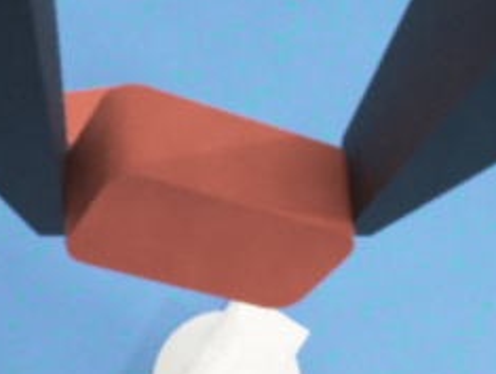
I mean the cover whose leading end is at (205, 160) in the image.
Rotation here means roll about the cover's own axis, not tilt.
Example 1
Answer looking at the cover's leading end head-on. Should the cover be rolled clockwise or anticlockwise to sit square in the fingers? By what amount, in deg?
Clockwise, 24°
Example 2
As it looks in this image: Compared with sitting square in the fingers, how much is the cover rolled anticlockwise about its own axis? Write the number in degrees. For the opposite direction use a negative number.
-24
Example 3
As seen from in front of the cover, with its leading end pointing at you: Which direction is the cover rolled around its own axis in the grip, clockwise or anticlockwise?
Anticlockwise
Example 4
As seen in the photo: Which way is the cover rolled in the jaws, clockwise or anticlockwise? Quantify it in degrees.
Clockwise, 24°
